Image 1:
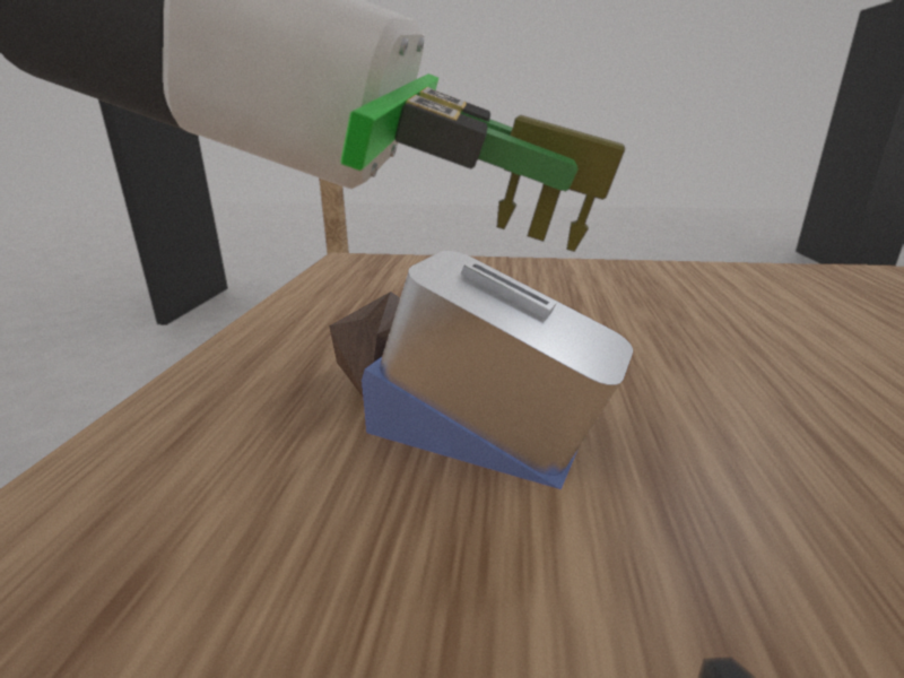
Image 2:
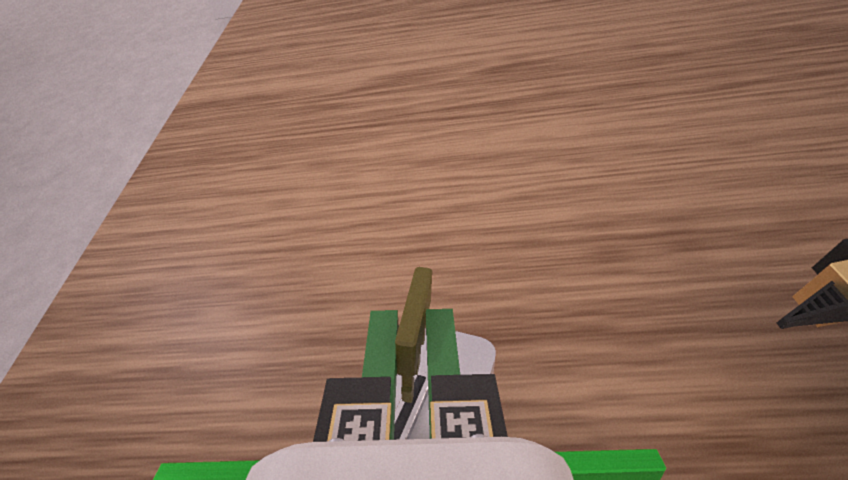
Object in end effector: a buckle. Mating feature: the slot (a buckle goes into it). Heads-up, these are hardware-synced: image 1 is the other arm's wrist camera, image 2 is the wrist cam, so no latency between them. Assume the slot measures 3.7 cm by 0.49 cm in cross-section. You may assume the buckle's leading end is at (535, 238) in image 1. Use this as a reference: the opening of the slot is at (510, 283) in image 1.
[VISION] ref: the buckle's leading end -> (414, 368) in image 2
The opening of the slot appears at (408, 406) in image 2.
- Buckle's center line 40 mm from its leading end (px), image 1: (569, 135)
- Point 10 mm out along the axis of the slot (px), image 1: (519, 263)
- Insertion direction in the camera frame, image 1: [-0.31, 0.80, 0.52]
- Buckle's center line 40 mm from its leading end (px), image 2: (415, 304)
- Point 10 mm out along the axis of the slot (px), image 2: (407, 391)
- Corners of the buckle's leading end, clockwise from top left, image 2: (416, 337), (425, 339), (411, 403), (401, 401)
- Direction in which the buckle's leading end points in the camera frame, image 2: [-0.03, 0.79, 0.61]
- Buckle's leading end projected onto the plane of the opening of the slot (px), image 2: (415, 403)
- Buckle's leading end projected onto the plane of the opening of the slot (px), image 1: (513, 288)

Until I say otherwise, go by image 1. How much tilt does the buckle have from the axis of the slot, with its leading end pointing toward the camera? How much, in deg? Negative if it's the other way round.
-3.4

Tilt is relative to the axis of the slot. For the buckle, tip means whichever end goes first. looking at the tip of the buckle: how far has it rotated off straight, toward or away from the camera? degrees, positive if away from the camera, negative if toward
+3.4°

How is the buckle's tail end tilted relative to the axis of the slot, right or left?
Left

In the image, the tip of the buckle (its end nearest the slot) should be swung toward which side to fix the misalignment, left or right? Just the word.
left

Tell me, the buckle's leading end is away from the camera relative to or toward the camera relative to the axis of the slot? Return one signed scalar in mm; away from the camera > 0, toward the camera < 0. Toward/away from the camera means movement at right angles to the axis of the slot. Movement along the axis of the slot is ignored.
-3.0

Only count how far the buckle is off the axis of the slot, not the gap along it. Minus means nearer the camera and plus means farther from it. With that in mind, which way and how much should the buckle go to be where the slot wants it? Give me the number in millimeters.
+3.0 mm

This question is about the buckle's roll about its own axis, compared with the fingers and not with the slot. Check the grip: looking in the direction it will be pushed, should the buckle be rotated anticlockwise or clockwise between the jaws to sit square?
It should be rotated anticlockwise between the jaws.

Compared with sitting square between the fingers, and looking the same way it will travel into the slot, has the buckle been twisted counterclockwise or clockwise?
clockwise

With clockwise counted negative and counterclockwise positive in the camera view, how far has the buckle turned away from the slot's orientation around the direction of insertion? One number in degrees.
+10.6°
